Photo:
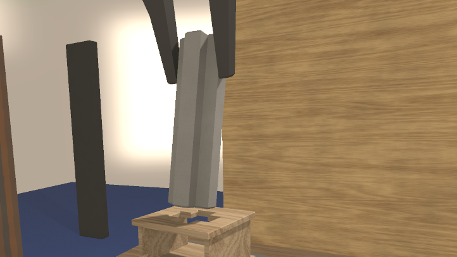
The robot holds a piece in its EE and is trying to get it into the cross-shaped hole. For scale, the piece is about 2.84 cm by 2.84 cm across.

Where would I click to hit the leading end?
(191, 206)

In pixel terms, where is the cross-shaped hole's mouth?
(193, 216)

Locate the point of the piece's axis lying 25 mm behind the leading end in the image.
(194, 166)

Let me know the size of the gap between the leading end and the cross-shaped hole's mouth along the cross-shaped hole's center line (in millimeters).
6.9

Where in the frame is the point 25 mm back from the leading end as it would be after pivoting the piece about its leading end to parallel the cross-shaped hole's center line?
(190, 166)

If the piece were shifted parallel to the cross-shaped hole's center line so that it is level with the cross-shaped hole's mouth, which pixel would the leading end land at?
(191, 216)

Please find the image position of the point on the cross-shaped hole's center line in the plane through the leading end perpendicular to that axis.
(193, 205)

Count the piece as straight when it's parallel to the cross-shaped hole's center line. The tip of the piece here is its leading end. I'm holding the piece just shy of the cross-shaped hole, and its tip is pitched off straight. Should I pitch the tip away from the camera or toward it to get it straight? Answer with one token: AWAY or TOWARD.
AWAY

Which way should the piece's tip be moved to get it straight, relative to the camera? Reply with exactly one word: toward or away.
away

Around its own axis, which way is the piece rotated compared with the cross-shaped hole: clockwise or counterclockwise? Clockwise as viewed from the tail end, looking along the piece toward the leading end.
Counterclockwise

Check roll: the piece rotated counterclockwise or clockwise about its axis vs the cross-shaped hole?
Counterclockwise

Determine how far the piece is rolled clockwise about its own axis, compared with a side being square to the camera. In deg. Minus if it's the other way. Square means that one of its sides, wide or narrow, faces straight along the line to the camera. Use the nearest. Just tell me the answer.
+29

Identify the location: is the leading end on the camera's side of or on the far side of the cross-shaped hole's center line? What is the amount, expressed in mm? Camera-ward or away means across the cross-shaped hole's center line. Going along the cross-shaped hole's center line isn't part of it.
Hard to tell from this view: probably between 3.0 mm to the camera's side and 9.0 mm to the far side. I'd look again from closer, or from another side.

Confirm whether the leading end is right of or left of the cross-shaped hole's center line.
Left

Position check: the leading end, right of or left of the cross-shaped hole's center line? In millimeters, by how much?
1.0 mm left

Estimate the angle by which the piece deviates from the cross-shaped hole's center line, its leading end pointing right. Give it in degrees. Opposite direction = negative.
-6

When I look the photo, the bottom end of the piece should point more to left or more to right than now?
right
